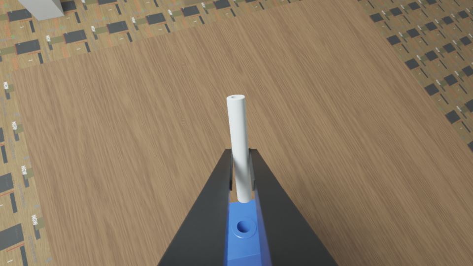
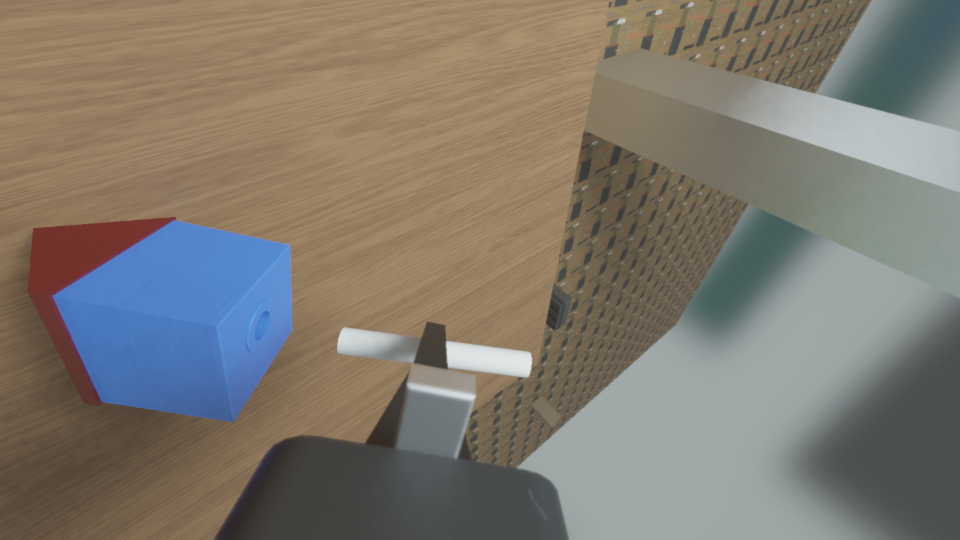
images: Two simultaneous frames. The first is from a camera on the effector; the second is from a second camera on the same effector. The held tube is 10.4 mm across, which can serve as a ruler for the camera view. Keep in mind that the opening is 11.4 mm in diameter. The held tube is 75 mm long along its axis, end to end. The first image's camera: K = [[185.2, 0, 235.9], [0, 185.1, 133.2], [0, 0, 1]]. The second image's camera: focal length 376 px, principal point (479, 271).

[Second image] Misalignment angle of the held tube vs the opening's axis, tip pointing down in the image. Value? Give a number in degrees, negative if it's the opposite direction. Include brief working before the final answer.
Tip at (341, 340)
50 mm back along its center line: (467, 356)
If it were straight, that would be at (465, 363)
The difference has a component of 7.0 px up in the image
At about 2.52 px/mm, that's 7.0 / 2.52 = 2.8 mm
Its rear end leans asin(2.8 / 50) = 3° that way, so its tip points down in the image
So: 3
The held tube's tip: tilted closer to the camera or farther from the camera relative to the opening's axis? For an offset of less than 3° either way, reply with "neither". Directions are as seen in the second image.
farther
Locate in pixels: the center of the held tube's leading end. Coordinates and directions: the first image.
(244, 197)
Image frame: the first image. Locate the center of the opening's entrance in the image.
(243, 226)
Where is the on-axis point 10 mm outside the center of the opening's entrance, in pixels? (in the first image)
(244, 217)
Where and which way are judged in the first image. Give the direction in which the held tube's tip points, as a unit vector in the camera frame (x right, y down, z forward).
[0.08, 0.90, 0.43]
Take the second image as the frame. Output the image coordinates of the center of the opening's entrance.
(262, 325)
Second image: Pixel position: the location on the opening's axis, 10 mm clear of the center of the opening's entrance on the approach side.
(289, 330)
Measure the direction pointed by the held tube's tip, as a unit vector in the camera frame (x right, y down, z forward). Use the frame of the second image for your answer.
[-0.99, -0.14, -0.07]
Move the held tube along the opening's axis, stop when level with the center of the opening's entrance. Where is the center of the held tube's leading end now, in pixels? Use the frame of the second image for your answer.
(262, 325)
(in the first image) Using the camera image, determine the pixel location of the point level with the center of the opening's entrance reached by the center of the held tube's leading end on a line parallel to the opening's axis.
(243, 226)
